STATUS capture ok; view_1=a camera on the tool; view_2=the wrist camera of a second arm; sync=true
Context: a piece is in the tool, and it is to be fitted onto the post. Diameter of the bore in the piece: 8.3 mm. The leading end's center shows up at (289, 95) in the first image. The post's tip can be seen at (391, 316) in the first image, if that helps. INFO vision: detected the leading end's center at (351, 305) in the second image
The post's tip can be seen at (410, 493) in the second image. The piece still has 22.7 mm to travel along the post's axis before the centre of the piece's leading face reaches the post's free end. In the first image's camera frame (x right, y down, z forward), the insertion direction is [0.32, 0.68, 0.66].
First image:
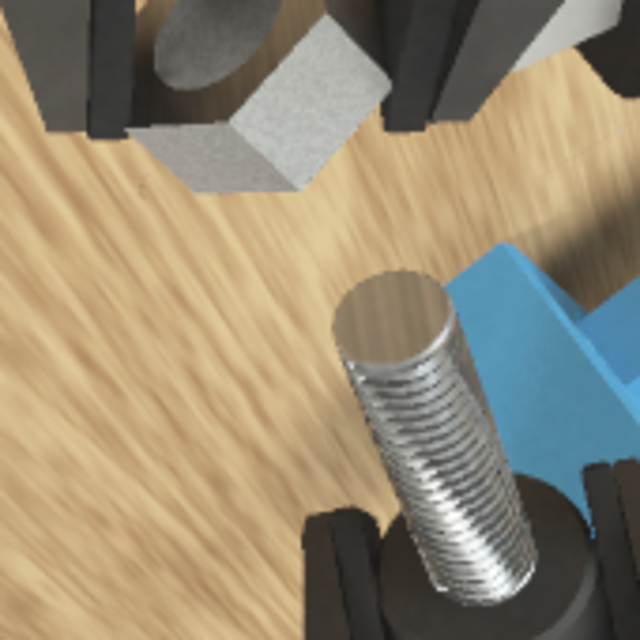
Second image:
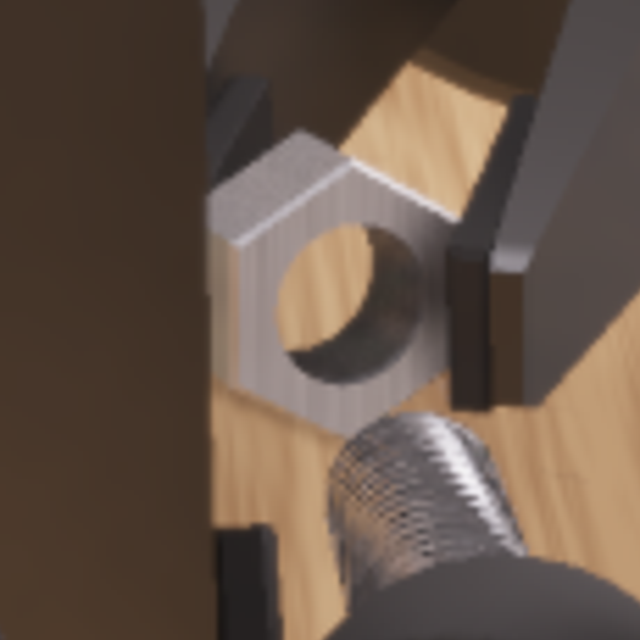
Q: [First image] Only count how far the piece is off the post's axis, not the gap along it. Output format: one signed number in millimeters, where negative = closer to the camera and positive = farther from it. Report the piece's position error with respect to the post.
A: -1.9
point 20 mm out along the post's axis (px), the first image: (310, 99)
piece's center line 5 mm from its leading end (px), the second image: (312, 280)
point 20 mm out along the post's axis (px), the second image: (369, 359)
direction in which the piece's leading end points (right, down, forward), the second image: [0.41, 0.41, -0.82]
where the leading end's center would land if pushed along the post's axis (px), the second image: (396, 449)
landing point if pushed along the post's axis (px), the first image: (384, 344)
